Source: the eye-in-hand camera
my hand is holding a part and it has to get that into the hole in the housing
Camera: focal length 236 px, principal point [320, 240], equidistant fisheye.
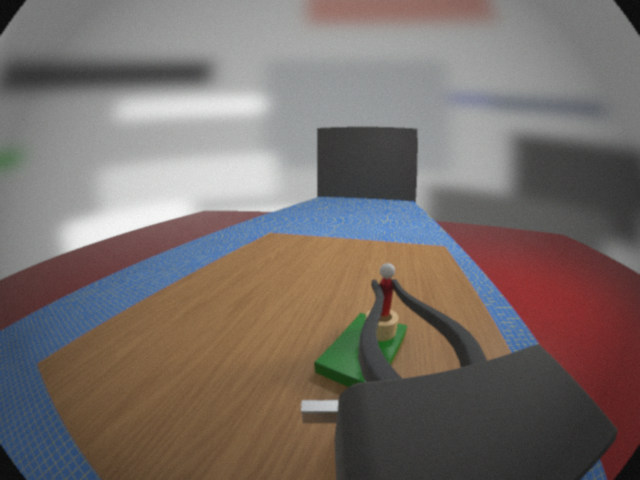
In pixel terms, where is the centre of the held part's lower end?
[382, 312]

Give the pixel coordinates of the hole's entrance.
[382, 316]

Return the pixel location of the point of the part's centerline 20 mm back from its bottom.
[385, 291]

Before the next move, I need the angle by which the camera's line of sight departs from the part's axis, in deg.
58

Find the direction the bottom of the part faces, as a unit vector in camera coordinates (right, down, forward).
[0.00, 0.96, 0.27]

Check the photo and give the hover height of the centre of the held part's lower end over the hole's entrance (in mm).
2.6

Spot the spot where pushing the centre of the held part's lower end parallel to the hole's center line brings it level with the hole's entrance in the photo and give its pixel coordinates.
[381, 315]

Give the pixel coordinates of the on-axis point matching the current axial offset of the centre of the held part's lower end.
[382, 313]
